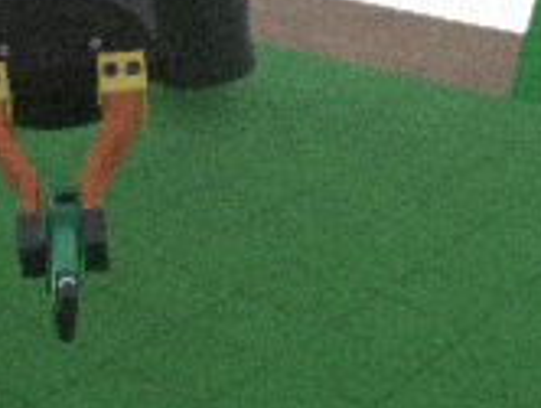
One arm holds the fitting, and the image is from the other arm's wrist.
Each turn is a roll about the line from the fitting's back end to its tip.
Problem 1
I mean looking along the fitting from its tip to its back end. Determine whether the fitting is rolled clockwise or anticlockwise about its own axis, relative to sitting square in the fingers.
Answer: clockwise

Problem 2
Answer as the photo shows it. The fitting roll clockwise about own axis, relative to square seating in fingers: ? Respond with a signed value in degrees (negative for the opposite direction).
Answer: 7
